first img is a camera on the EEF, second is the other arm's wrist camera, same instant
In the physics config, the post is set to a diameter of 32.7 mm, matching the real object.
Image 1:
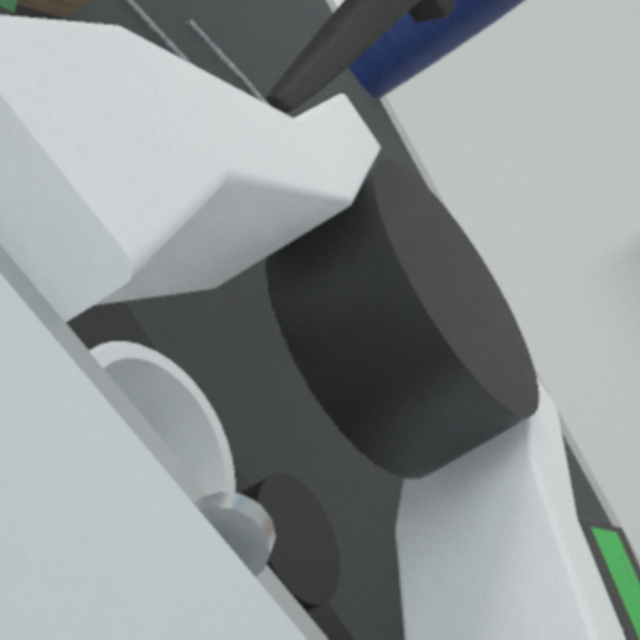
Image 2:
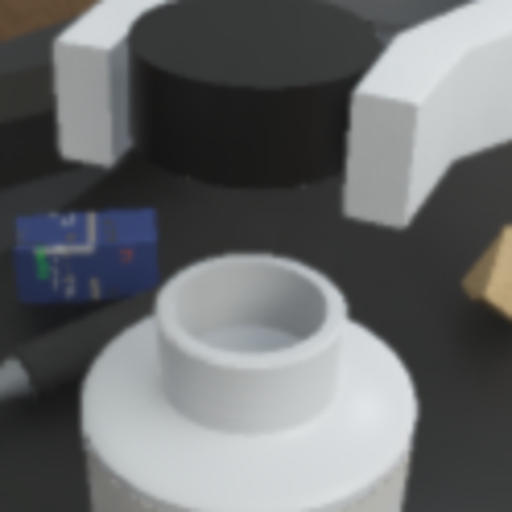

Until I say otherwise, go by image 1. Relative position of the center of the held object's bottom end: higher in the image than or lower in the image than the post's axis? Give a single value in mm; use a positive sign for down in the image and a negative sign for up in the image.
1.9
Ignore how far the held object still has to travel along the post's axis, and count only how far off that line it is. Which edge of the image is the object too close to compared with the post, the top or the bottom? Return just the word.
bottom
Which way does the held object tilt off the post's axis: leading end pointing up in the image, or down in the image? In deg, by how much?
1° down
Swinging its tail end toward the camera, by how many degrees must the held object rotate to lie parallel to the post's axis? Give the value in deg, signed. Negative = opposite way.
-1
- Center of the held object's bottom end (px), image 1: (358, 345)
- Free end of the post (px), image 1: (160, 443)
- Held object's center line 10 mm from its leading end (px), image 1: (419, 307)
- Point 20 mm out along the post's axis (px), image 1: (275, 377)
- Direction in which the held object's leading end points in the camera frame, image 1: [-0.83, 0.53, 0.17]
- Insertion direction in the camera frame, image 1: [-0.85, 0.51, 0.16]
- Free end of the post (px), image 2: (250, 305)
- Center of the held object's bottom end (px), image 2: (249, 129)
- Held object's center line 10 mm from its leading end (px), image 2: (252, 72)
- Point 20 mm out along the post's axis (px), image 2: (252, 206)
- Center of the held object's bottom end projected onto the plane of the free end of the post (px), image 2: (245, 298)
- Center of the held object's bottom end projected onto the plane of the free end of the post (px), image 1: (163, 458)
